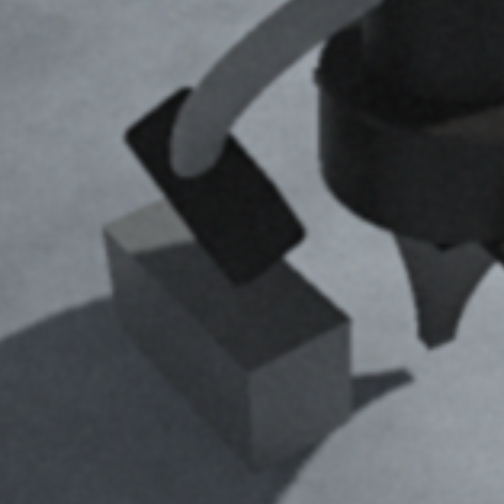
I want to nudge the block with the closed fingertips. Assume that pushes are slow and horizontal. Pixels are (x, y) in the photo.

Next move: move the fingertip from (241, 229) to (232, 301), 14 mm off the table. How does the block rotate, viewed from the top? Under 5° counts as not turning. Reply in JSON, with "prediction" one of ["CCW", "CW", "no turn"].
{"prediction": "CCW"}
